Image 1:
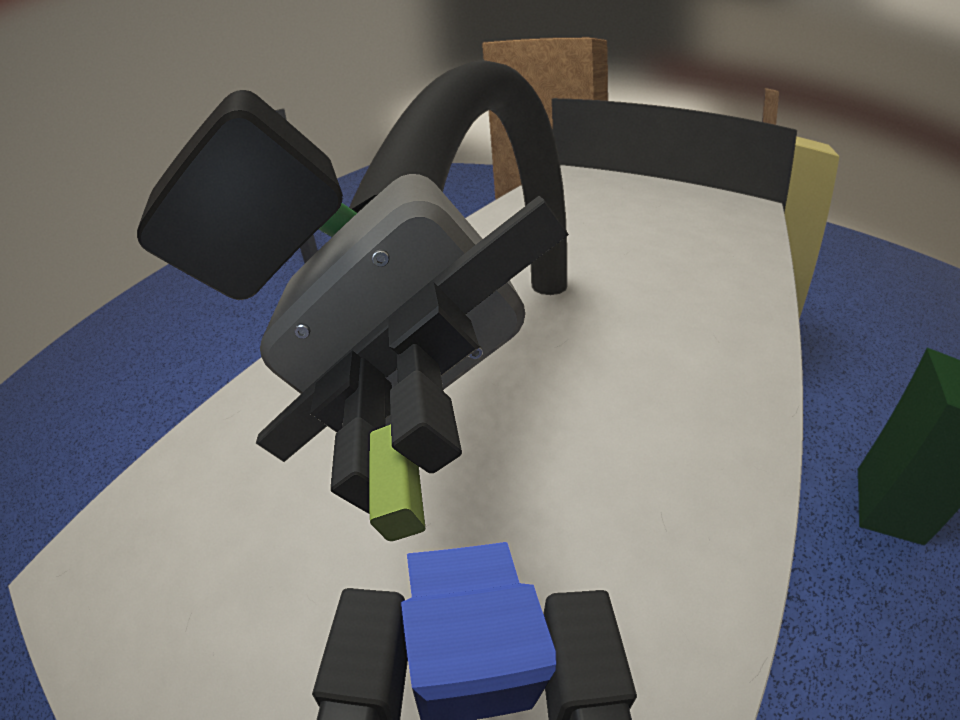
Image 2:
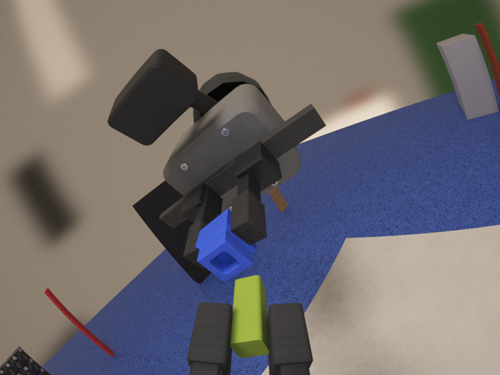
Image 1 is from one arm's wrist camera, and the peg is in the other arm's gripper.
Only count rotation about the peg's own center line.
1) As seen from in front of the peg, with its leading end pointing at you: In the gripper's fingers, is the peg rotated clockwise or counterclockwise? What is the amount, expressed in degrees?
18° clockwise

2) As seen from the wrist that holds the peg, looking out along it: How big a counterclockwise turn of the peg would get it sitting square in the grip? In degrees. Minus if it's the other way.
-18

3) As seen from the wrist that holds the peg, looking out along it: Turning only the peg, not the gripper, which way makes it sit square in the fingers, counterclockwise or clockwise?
Clockwise

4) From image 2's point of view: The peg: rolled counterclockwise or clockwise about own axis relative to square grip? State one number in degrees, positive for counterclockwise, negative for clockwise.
18
